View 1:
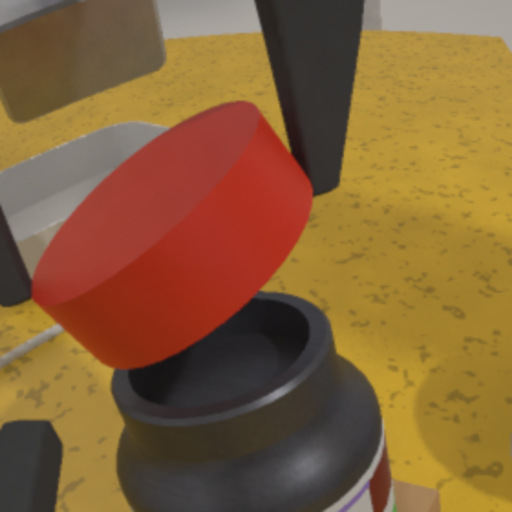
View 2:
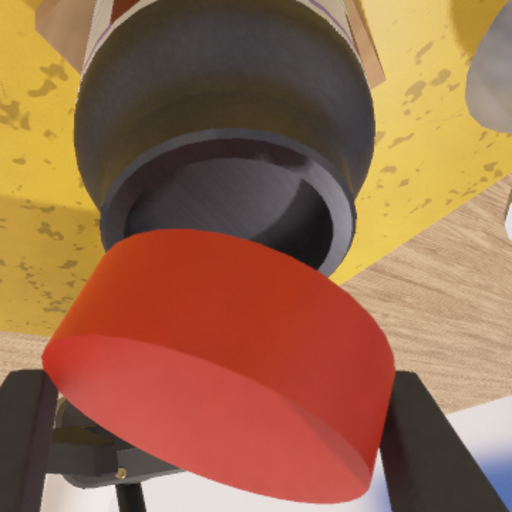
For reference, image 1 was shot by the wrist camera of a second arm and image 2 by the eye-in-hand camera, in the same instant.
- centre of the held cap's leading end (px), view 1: (194, 259)
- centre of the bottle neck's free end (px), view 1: (217, 346)
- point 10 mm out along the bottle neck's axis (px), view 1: (204, 308)
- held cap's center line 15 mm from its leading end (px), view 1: (149, 208)
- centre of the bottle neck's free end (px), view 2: (228, 247)
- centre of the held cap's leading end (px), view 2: (237, 345)
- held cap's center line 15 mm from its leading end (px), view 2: (208, 415)
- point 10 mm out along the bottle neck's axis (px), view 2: (230, 286)
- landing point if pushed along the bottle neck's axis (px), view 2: (232, 253)
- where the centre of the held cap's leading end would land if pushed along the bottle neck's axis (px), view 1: (223, 348)
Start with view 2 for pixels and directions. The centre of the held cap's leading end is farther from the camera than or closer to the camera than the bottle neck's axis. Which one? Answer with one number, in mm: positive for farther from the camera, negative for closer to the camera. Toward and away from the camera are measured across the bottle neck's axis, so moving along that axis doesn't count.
1.8
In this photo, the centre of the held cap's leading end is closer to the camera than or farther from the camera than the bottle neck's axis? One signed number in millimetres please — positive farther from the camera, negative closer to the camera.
1.8
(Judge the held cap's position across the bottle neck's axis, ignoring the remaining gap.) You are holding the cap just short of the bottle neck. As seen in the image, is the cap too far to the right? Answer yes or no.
Yes
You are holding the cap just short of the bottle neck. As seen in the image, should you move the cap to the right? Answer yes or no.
No
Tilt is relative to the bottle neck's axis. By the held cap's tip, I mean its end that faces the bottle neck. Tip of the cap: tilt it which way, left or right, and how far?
21.9° to the left
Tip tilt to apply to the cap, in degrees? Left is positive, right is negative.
+21.9°
